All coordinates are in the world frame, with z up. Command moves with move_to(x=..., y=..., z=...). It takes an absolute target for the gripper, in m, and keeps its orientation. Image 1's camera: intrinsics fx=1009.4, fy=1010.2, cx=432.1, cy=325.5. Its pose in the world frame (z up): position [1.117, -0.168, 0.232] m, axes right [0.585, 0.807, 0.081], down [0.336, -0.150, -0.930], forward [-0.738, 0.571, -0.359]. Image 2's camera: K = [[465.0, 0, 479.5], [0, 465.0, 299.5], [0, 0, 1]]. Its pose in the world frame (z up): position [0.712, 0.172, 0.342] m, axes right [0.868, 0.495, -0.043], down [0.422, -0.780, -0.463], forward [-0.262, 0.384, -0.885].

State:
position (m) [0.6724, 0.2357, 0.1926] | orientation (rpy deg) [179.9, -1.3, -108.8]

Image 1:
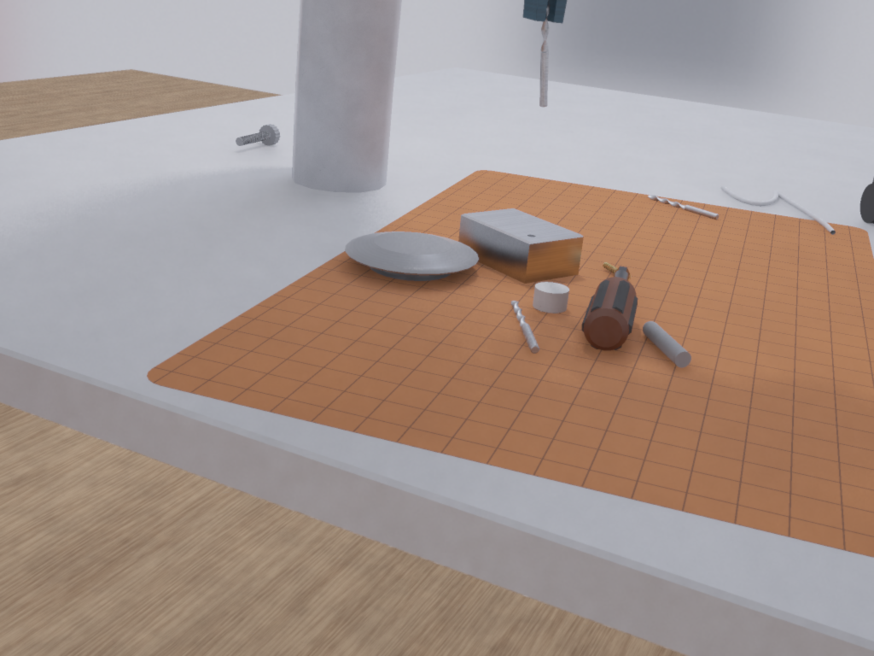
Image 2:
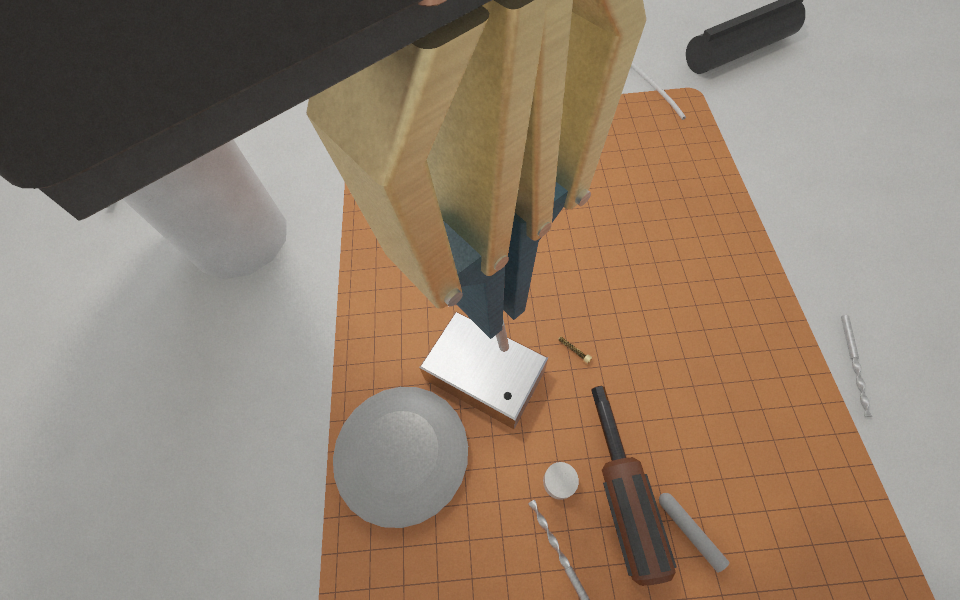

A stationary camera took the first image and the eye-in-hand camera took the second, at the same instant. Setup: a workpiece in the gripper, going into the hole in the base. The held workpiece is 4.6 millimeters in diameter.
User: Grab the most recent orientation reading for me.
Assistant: [179.9, -1.3, -108.8]

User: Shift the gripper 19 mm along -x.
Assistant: move_to(x=0.6534, y=0.2357, z=0.1926)
